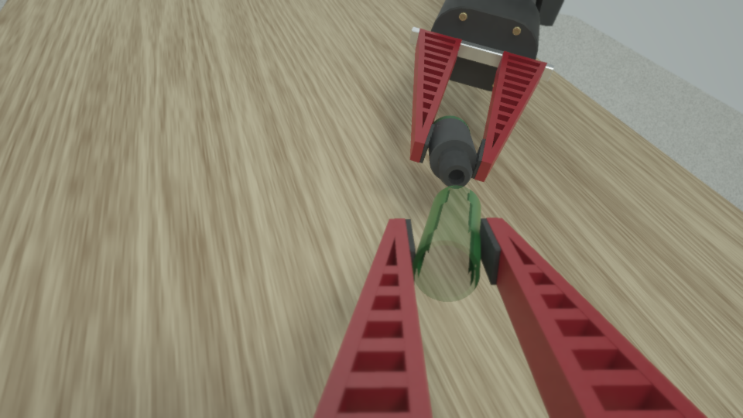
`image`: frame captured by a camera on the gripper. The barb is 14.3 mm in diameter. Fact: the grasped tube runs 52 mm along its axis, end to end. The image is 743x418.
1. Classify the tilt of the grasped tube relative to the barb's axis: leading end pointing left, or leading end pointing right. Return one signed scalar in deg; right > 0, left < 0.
+6

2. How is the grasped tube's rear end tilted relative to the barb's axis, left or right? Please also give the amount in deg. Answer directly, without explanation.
Left, 6°

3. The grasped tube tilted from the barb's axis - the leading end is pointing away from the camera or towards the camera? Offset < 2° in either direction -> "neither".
Away

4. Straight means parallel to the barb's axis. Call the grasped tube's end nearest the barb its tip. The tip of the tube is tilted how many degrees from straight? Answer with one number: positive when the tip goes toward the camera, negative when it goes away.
-11°

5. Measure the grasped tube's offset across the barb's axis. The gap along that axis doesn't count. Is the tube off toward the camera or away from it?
toward

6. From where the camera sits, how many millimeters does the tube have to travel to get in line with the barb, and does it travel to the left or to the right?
2 mm, to the right

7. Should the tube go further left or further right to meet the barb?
right

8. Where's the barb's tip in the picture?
(456, 177)

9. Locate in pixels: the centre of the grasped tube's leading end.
(456, 208)

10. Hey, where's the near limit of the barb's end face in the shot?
(454, 165)

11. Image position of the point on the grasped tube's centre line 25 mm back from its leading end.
(452, 233)

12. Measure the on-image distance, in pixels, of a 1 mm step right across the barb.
2.4

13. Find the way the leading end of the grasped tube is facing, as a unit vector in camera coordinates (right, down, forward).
[0.21, -0.30, 0.93]

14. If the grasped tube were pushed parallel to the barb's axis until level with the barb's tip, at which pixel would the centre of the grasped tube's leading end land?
(449, 169)

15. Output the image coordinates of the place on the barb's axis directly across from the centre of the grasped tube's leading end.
(464, 216)
